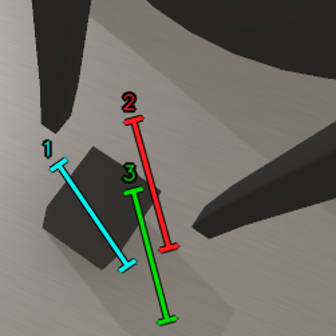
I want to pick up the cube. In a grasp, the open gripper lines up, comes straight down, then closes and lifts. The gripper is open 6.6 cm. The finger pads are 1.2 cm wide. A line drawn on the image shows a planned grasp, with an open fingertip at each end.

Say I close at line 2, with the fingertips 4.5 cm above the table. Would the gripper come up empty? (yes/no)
yes
